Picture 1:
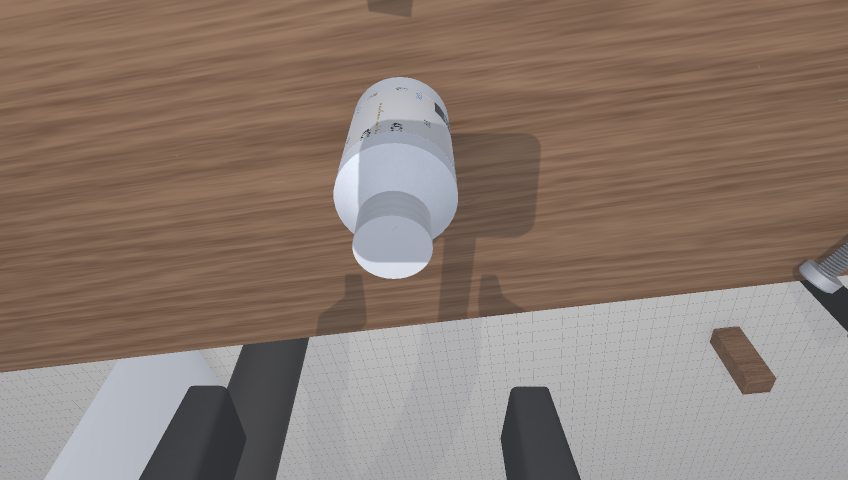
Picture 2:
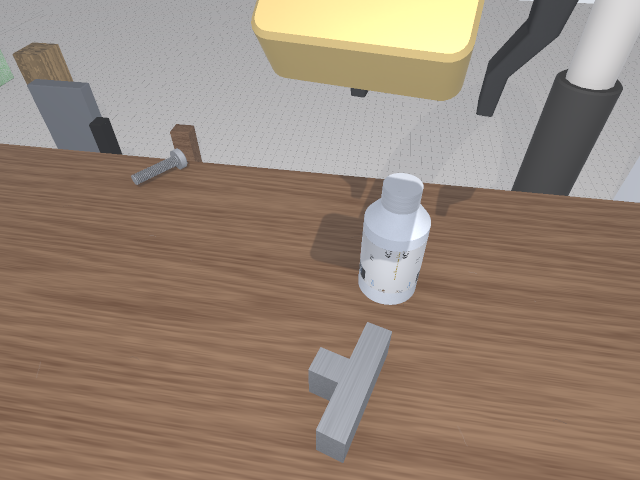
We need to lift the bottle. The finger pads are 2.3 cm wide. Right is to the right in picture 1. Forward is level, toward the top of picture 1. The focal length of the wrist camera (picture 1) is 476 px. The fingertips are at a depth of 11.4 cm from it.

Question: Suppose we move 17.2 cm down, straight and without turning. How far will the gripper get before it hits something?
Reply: About 13.0 cm

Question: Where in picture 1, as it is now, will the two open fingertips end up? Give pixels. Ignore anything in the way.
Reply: (336, 122) and (457, 123)

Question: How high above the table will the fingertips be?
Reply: -0.2 cm
